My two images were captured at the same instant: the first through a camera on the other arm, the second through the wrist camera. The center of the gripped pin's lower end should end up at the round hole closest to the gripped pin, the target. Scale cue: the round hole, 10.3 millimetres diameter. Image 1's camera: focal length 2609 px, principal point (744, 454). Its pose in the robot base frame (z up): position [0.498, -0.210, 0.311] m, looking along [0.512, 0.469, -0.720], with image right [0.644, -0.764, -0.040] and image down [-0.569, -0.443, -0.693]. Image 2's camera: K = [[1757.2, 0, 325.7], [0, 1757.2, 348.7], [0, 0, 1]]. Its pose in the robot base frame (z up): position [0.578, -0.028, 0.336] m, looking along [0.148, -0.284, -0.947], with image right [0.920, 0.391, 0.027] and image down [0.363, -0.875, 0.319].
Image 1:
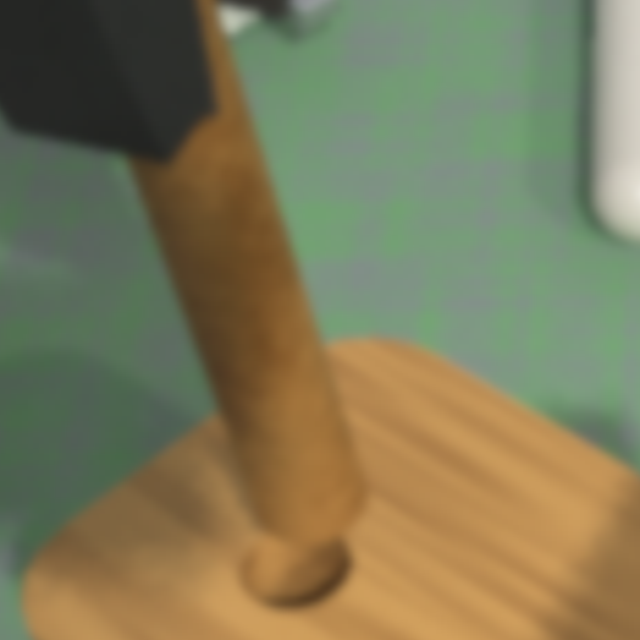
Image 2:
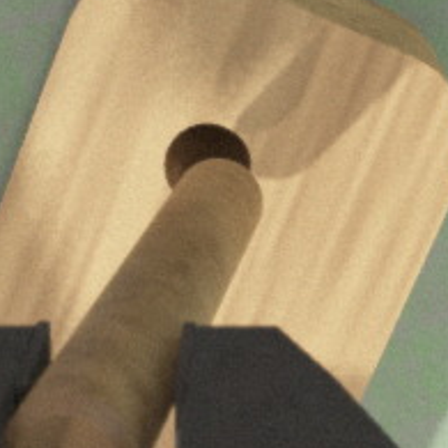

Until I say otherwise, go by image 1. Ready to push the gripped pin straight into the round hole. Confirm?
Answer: Not yet. Tilt the gripped pin's back end 4° right and 5° away from the camera, pivoting on its leading end. Move the gripped pin 2.9 mm left. Then guide it straight in.
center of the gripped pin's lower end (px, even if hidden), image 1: (315, 508)
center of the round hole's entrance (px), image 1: (296, 567)
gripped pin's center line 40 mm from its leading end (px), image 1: (210, 200)
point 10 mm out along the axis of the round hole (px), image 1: (277, 492)
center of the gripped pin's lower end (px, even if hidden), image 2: (220, 199)
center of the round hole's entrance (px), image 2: (207, 166)
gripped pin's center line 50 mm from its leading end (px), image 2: (142, 335)
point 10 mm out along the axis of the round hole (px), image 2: (204, 186)
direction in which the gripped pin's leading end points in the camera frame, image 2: [0.08, -0.31, 0.95]
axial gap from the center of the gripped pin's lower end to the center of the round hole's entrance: 6.8 mm
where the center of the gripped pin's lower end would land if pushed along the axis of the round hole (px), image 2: (222, 185)
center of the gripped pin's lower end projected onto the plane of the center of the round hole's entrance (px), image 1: (326, 558)
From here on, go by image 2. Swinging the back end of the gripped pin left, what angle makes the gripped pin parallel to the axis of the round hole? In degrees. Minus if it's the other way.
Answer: -6
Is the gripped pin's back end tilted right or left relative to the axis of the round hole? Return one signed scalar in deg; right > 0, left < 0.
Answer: -6
